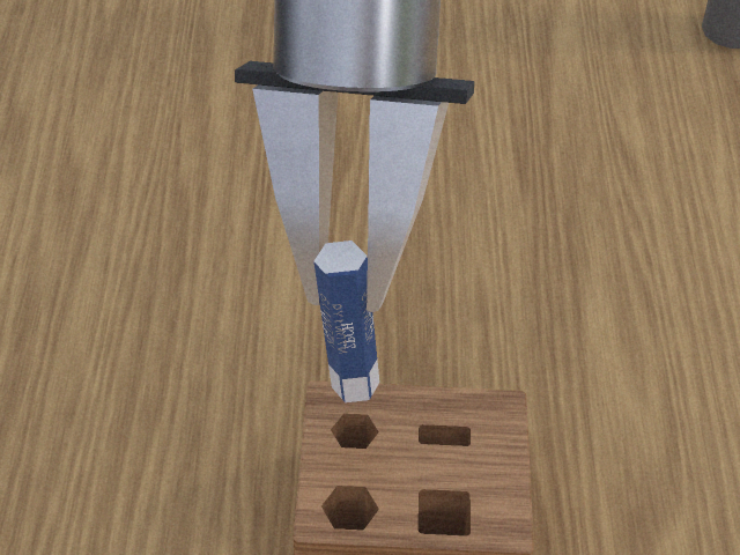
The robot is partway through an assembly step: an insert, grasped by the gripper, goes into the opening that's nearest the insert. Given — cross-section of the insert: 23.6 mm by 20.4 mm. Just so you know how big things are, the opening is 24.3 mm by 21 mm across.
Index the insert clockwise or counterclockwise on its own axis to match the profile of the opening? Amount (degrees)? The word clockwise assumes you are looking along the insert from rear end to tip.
7.3° clockwise
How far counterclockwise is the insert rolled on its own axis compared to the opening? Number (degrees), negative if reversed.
+7.3
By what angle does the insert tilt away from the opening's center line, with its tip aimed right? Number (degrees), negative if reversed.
+5.3
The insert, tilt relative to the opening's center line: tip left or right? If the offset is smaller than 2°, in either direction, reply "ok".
Right
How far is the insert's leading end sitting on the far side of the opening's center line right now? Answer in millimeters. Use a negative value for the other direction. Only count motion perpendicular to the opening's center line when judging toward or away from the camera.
+7.4
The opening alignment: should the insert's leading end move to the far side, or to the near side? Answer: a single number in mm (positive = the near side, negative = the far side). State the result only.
+7.4
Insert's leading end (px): (355, 384)
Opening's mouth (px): (354, 430)
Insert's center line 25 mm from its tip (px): (351, 352)
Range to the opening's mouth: 67.2 cm
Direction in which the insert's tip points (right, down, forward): [0.07, 0.67, 0.74]
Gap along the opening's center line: 27.8 mm
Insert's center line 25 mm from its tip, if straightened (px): (356, 352)
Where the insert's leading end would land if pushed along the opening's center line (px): (354, 418)
